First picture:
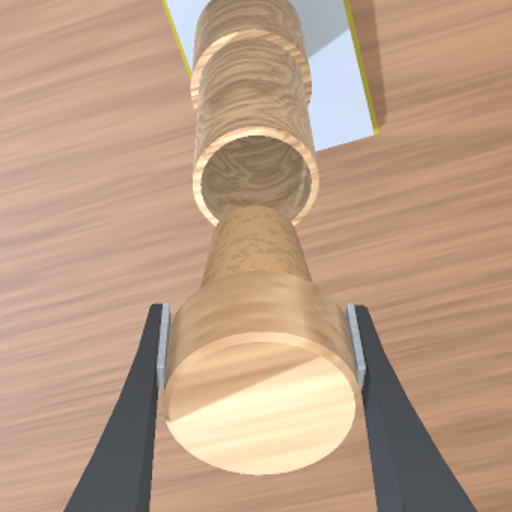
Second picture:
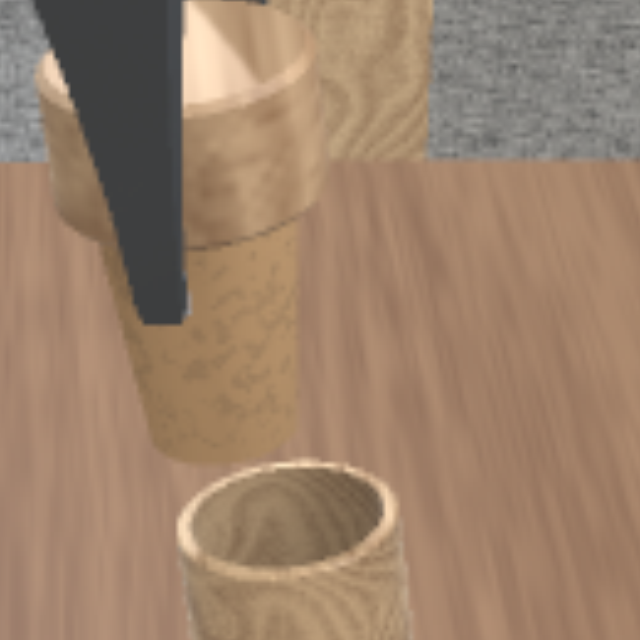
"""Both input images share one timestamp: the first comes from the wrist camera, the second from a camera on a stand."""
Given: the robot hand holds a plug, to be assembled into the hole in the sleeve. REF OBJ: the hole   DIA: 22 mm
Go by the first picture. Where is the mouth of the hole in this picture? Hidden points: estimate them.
[255, 185]

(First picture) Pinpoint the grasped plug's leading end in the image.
[254, 242]

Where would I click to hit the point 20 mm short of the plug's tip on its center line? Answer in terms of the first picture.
[257, 306]

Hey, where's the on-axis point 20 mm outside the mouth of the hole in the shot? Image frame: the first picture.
[258, 241]

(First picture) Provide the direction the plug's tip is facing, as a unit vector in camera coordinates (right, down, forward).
[0.02, -0.62, 0.78]

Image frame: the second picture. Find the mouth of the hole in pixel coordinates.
[287, 516]

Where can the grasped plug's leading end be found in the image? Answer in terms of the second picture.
[224, 427]

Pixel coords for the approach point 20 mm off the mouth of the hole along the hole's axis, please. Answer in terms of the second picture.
[267, 361]

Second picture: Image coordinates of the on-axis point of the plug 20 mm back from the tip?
[203, 269]

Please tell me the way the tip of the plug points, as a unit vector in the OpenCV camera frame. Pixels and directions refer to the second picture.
[0.07, 0.88, 0.47]

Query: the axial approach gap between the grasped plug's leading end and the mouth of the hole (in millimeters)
11.2

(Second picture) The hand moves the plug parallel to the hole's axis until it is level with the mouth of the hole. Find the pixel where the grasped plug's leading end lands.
[236, 512]

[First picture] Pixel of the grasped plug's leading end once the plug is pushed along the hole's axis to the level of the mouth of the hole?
[253, 212]

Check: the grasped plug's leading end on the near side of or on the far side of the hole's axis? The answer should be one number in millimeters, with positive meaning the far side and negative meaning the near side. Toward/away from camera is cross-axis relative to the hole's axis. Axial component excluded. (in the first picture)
6.0

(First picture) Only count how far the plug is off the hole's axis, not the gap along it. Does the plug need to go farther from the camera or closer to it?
Closer to the camera, by 6.0 mm.

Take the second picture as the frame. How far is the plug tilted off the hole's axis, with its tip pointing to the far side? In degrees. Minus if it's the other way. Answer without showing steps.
0
